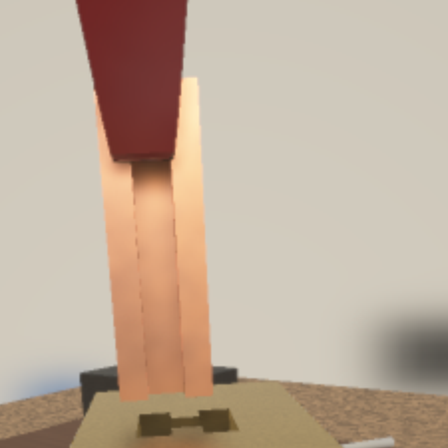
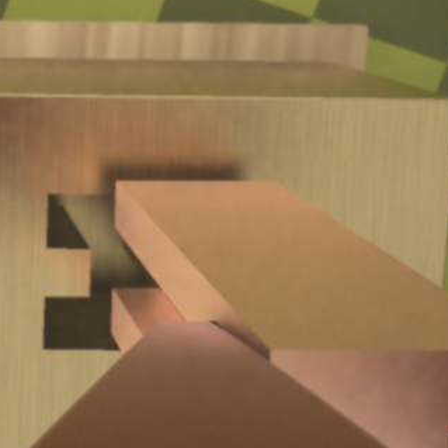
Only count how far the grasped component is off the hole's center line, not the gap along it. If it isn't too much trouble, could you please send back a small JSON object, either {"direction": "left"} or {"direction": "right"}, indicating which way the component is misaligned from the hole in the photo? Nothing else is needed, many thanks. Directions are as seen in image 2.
{"direction": "right"}
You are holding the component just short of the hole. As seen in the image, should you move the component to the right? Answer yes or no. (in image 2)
No
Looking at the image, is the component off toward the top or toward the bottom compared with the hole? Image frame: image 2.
It's off toward the top of the image.
